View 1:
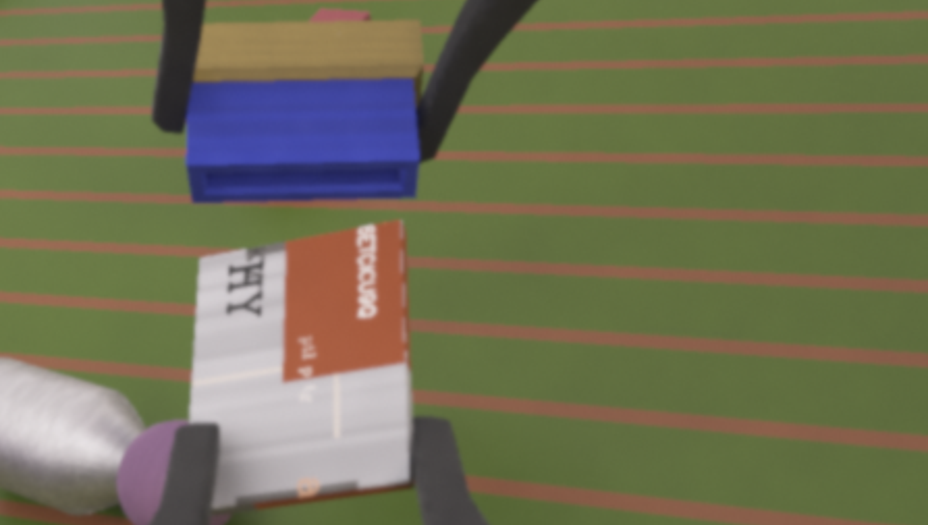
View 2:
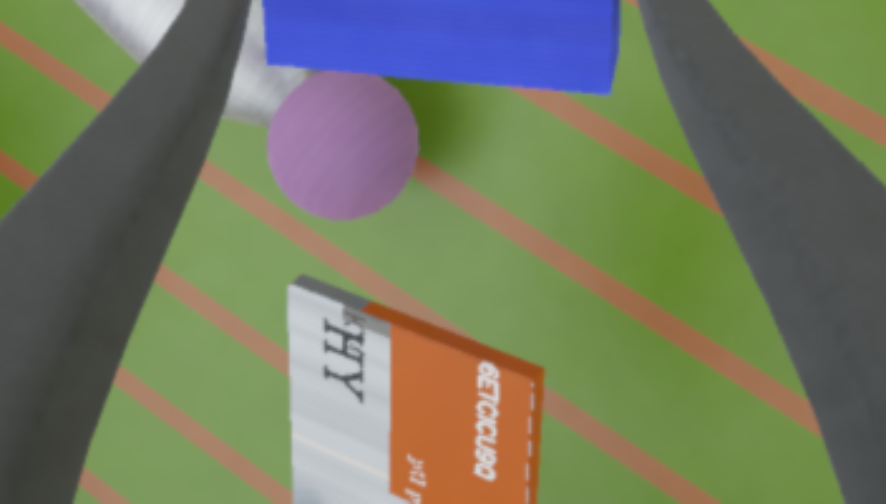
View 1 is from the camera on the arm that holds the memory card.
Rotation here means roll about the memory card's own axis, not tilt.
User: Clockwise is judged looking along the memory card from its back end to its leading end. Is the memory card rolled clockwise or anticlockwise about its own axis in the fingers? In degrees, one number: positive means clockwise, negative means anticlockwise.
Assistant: -18

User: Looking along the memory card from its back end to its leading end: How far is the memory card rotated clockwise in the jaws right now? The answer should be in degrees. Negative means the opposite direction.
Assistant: -18

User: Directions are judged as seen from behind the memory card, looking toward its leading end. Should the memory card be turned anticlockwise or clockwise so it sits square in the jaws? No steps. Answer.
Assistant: Clockwise

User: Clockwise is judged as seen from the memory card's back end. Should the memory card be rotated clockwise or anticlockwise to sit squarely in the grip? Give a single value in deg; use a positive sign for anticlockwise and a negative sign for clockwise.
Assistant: -18
